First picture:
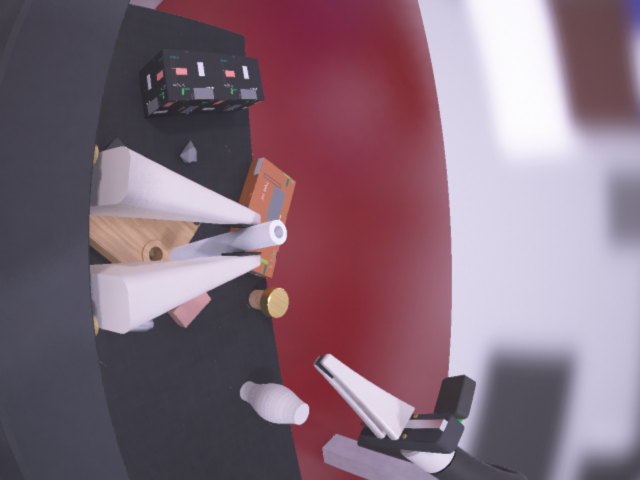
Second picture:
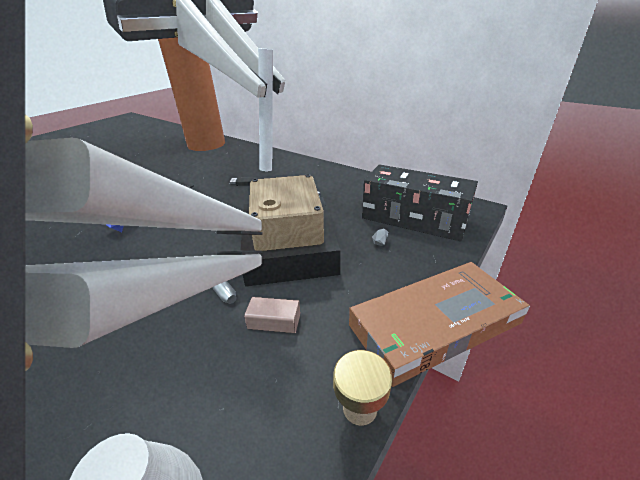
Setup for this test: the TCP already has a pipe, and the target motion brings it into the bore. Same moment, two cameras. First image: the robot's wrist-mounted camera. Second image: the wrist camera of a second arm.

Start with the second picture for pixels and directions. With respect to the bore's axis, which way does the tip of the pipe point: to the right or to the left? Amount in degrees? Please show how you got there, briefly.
Tip at (265,169)
50 mm back along its center line: (265,109)
If it were straight, that would be at (258,110)
The difference has a component of 7.5 px to the right
At about 1.25 px/mm, that's 7.5 / 1.25 = 6.0 mm
Its tail end leans asin(6.0 / 50) = 7° that way, so its tip points to the left
Final answer: 7° left
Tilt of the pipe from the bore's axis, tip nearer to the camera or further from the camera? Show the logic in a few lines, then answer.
If it were straight, the pipe would be seen about 67° from end-on
It's seen about 72° from end-on
Its tail end leans 72 - 67 = 5° further from the camera, so its tip points nearer to the camera
Final answer: Nearer
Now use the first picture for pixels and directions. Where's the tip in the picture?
(177,255)
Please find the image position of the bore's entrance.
(155,254)
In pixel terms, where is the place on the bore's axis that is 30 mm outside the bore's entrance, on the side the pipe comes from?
(174,256)
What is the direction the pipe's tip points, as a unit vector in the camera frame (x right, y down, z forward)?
[-0.80, 0.15, 0.58]
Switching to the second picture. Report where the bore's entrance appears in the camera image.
(269,202)
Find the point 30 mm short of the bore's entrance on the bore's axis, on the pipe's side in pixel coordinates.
(265,173)
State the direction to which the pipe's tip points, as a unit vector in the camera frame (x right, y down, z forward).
[-0.08, 0.87, 0.49]
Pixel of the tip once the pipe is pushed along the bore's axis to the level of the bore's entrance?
(270,202)
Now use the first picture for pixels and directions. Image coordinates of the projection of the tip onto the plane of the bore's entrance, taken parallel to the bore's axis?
(156,253)
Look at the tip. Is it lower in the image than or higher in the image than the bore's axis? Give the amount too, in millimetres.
0.6 mm higher
